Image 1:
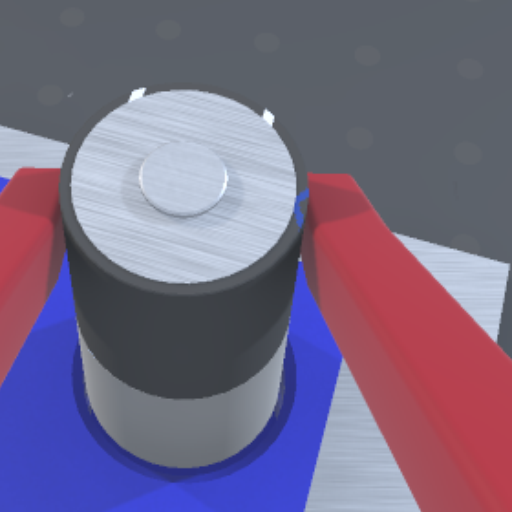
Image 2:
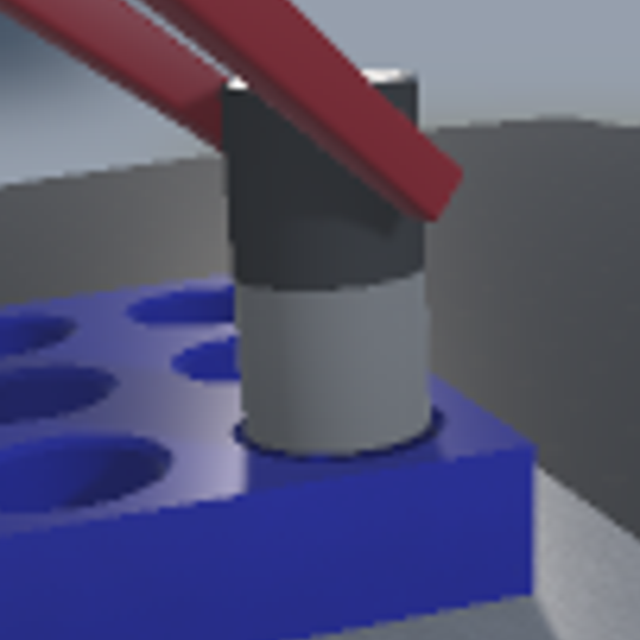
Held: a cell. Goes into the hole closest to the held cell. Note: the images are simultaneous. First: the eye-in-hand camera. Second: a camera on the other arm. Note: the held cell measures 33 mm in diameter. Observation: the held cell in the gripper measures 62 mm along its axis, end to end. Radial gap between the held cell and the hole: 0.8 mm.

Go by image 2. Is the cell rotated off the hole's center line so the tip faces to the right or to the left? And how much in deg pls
0°
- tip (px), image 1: (182, 372)
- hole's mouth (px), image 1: (183, 370)
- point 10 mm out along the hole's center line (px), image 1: (184, 345)
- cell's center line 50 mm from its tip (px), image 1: (183, 223)
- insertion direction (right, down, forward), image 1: [0.03, 0.62, 0.78]
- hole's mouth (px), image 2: (339, 425)
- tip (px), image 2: (336, 424)
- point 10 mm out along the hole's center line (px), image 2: (336, 370)
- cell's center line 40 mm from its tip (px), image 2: (324, 201)
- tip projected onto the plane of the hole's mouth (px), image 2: (337, 425)
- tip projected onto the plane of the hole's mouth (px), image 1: (182, 372)
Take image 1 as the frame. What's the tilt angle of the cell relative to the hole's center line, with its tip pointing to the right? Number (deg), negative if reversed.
0
